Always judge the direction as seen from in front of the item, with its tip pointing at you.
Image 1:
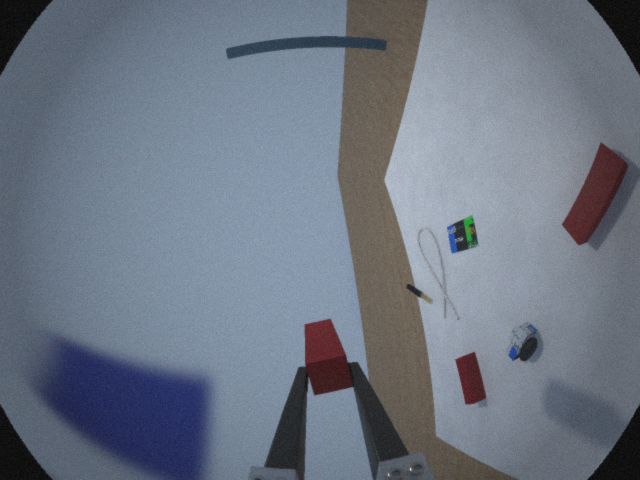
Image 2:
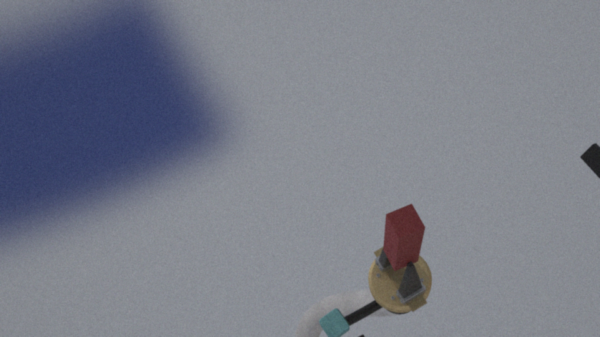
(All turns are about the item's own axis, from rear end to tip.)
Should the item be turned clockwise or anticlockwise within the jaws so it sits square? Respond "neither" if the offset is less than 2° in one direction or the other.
anticlockwise
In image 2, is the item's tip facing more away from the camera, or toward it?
toward
